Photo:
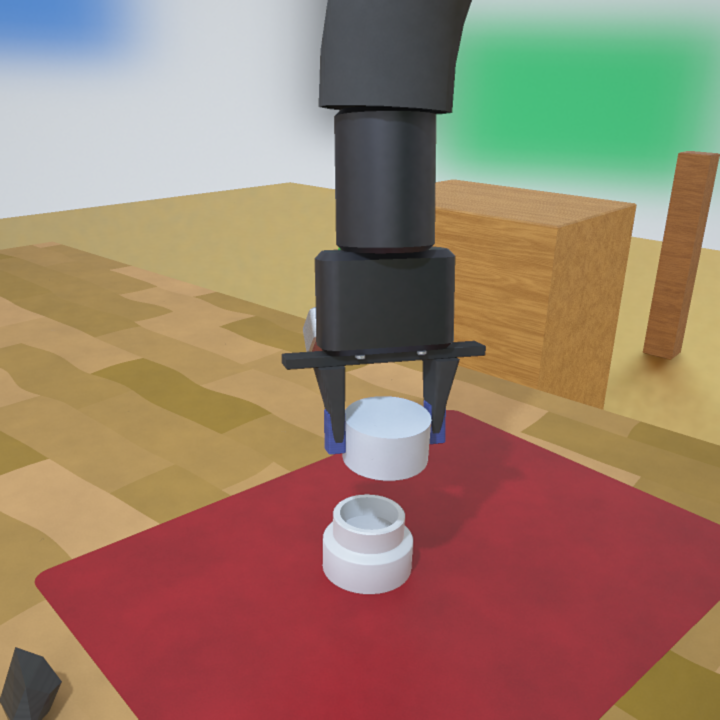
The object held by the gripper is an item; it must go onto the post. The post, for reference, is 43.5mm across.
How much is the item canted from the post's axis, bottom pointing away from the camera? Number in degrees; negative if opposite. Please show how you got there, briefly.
If it were straight, the item would be seen about 62° from end-on
It's seen about 58° from end-on
Its upper end leans 62 - 58 = 4° nearer to the camera, so its bottom points further from the camera
Final answer: 4
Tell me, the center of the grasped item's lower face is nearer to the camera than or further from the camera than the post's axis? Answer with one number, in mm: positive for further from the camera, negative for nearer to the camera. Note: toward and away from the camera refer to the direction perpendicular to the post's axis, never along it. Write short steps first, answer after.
Bottom at (385, 457), post at (369, 512)
Gap along the axis ≈ 47.9 mm
Pushed straight on, it lands at (381, 529)
Its miss has a component of 16.1 px nearer to the camera
Scale that way ≈ 0.94 px/mm
Offset = 16.1 / 0.94 = 17.1 mm
Final answer: -17.1
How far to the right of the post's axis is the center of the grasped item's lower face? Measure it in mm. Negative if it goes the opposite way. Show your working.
Bottom at (385, 457), post at (369, 512)
Gap along the axis ≈ 47.9 mm
Pushed straight on, it lands at (381, 529)
Its miss has a component of 12.9 px to the right
Scale that way ≈ 1.68 px/mm
Offset = 12.9 / 1.68 = 7.7 mm
Final answer: 7.7
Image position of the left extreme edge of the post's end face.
(334, 510)
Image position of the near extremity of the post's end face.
(368, 532)
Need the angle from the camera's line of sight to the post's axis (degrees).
57
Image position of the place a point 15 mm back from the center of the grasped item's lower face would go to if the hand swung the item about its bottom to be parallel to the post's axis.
(386, 433)
